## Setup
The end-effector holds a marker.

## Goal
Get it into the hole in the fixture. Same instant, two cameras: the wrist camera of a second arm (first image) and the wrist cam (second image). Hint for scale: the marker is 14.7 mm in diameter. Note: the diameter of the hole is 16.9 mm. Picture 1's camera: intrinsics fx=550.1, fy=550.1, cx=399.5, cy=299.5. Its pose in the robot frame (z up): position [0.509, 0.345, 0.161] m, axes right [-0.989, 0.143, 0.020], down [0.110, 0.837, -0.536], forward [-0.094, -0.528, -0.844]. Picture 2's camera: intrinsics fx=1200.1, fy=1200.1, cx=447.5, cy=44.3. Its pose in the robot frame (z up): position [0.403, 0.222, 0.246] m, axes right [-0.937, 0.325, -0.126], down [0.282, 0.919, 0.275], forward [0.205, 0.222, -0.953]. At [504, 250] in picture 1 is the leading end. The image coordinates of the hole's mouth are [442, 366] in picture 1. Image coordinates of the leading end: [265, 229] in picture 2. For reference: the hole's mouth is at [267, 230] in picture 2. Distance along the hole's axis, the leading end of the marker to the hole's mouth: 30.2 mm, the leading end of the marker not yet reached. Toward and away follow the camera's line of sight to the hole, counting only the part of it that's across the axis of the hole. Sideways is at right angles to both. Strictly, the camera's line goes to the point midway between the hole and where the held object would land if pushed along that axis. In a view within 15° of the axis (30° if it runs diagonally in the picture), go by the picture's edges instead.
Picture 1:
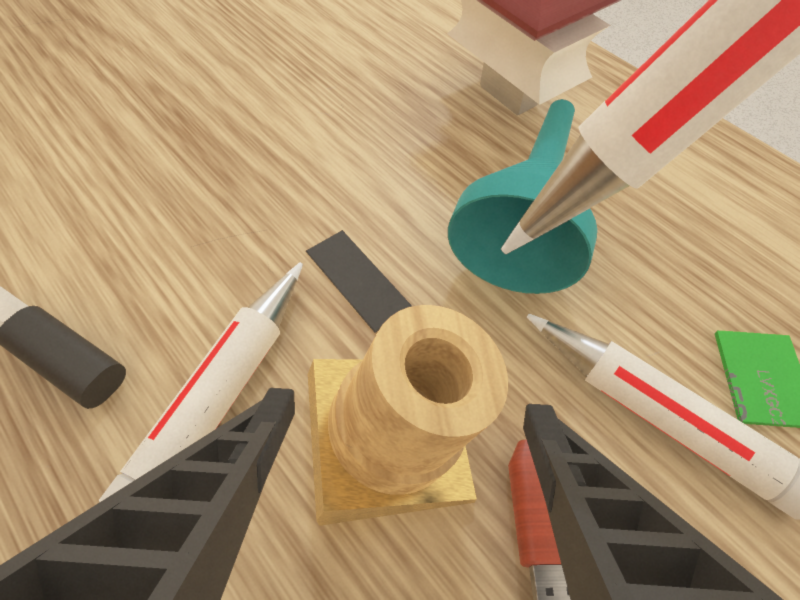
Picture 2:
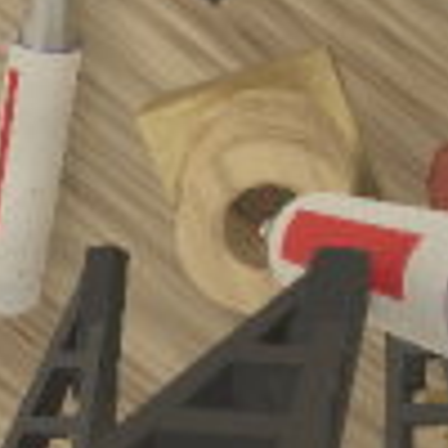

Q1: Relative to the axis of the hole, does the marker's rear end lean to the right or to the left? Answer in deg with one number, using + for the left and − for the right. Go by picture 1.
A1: -10
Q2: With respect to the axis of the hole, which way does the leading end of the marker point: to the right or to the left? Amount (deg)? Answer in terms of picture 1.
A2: Left, 10°
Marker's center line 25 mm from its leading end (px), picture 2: [317, 244]
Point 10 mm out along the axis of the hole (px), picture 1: [459, 345]
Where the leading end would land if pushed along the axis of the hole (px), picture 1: [447, 328]
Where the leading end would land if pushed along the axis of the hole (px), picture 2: [265, 174]
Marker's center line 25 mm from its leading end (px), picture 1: [605, 159]
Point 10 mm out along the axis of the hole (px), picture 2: [267, 249]
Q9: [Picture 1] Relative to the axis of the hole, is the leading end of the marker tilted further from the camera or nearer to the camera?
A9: Nearer
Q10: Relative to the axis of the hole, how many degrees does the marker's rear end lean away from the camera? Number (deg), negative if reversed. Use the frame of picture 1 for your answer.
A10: 19
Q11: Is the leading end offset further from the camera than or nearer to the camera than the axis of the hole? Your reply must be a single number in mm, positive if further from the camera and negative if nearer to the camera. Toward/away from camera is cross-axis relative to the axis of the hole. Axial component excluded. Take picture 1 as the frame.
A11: 10
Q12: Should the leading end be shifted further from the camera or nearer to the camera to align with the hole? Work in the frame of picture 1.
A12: Nearer
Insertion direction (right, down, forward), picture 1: [-0.30, 0.54, 0.78]
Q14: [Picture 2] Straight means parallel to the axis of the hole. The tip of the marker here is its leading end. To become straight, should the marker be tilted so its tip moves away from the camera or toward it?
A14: It should be tilted so its tip moves toward the camera.
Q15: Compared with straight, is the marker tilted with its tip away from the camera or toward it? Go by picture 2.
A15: It's tilted with its tip away from the camera.
